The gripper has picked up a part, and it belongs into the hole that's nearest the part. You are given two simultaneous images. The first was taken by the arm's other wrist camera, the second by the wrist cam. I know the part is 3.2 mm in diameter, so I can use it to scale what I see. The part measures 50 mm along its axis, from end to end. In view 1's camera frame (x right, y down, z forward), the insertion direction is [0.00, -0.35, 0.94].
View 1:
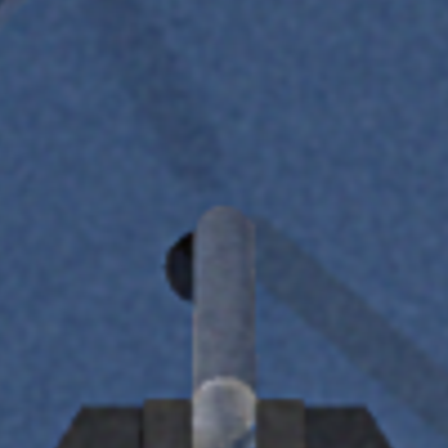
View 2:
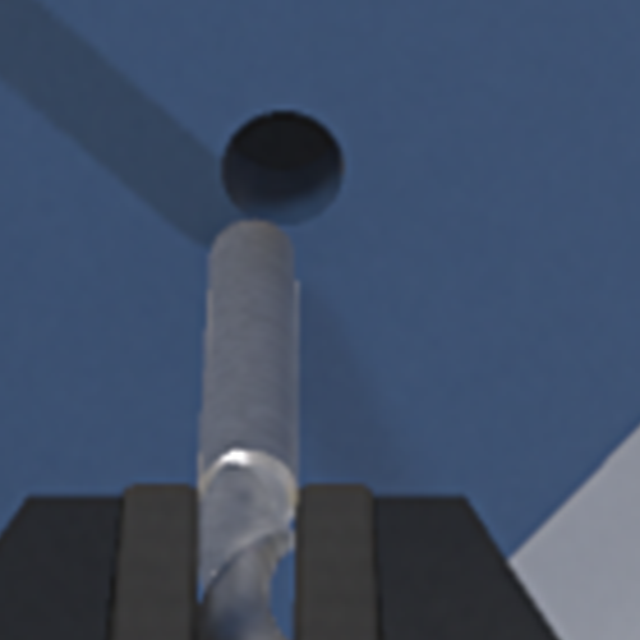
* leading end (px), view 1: (224, 230)
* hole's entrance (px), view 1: (205, 267)
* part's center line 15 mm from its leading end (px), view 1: (224, 343)
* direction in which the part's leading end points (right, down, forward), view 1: [0.00, -0.36, 0.93]
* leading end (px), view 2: (252, 256)
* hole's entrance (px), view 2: (282, 168)
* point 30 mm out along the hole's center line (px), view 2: (282, 495)
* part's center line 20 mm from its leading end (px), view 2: (248, 467)
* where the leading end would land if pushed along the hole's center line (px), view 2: (253, 241)
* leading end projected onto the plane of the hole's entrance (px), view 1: (224, 219)
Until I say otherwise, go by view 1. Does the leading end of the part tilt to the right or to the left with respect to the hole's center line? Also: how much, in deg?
0°
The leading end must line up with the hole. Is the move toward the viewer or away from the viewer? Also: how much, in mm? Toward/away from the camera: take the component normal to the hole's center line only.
2.9 mm away
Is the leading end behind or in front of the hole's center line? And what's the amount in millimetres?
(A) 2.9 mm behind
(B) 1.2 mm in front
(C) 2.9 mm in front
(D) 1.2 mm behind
C
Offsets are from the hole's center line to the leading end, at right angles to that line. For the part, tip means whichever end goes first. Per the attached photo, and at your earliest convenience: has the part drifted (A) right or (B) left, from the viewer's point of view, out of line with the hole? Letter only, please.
A
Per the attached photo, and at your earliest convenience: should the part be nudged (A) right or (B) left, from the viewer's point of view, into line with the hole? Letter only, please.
B
